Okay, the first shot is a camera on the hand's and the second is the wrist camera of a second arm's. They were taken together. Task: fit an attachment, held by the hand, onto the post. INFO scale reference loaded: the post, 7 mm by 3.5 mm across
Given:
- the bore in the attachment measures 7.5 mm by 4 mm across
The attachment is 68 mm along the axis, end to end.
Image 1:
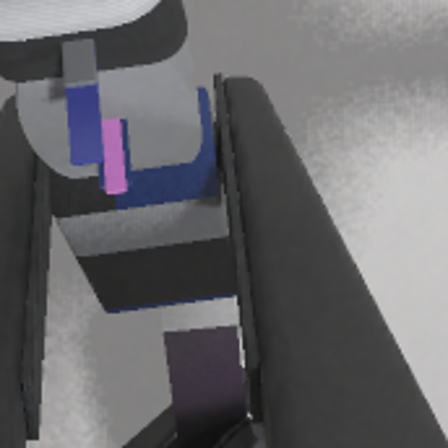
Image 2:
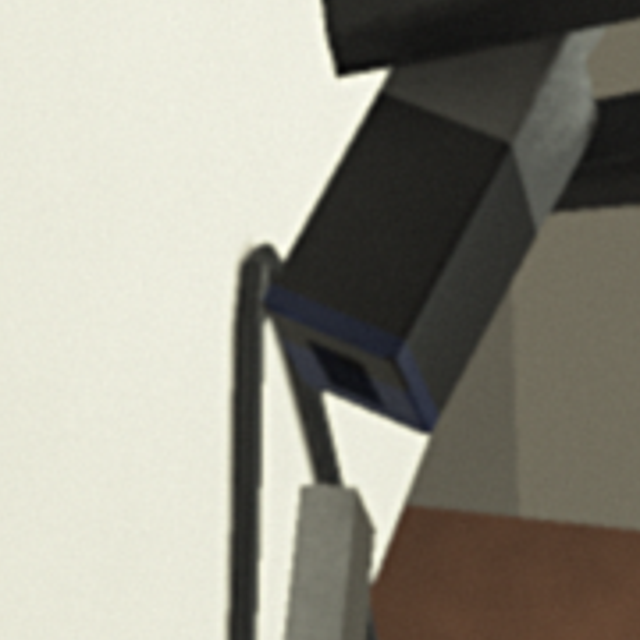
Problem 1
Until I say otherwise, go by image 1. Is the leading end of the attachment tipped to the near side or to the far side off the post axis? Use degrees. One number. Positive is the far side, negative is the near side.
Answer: 23
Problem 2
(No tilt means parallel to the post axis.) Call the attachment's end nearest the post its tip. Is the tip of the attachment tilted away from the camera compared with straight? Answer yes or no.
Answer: yes
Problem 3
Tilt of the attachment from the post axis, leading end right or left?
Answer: Right
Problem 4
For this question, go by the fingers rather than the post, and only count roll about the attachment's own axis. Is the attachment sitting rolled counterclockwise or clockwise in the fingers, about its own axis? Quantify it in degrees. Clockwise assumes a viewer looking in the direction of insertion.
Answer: Counterclockwise, 2 degrees
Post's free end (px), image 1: (199, 314)
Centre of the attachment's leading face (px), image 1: (171, 256)
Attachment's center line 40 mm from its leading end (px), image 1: (94, 58)
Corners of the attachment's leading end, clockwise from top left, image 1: (96, 217), (236, 197), (248, 296), (104, 315)
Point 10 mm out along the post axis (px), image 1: (190, 239)
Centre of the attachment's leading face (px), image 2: (346, 374)
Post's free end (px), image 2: (339, 507)
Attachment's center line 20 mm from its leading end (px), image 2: (493, 102)
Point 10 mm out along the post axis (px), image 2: (354, 361)
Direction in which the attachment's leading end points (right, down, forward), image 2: [-0.46, 0.88, -0.13]
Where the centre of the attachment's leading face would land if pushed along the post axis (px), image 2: (333, 495)
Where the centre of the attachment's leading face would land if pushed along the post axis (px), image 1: (178, 316)
